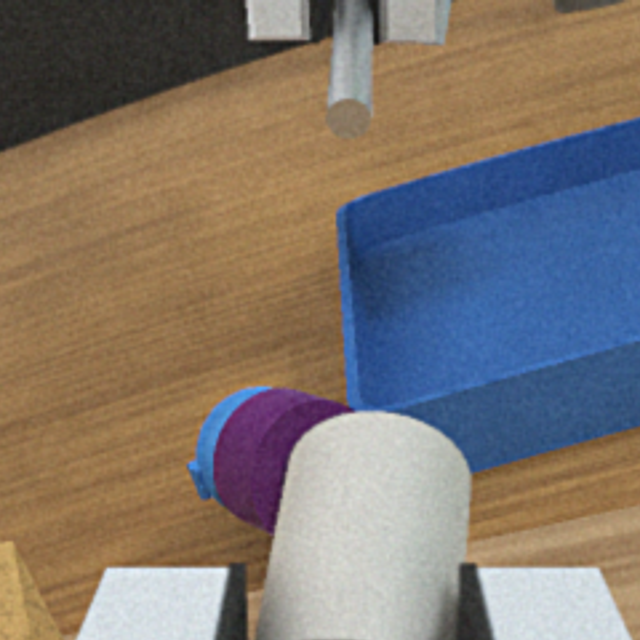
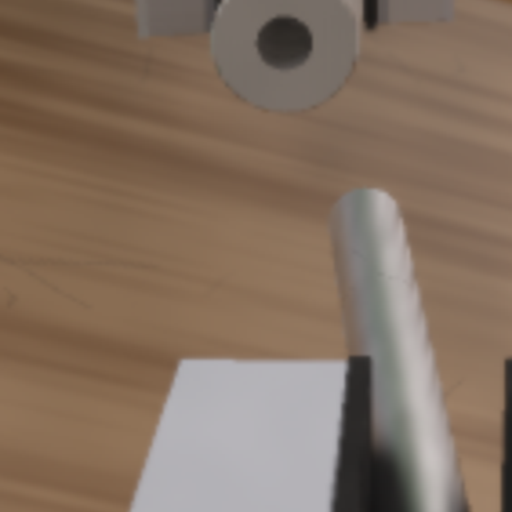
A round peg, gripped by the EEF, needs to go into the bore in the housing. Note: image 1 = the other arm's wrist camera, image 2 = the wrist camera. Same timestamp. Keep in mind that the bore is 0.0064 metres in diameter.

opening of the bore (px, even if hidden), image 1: (379, 476)
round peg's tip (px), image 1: (348, 118)
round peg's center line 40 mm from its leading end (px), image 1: (354, 14)
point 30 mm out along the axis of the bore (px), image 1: (405, 285)
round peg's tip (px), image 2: (365, 222)
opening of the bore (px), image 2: (284, 43)
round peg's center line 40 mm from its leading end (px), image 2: (414, 485)
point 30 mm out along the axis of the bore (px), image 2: (267, 111)
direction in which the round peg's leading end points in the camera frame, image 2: [-0.10, -0.52, 0.85]
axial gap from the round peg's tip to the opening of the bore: 65.7 mm
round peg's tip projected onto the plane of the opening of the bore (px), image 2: (374, 39)
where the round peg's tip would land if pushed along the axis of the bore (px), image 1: (271, 466)

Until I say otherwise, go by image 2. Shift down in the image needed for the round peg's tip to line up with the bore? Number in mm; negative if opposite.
0.4

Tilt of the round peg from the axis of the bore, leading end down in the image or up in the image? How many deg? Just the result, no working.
up, 5°
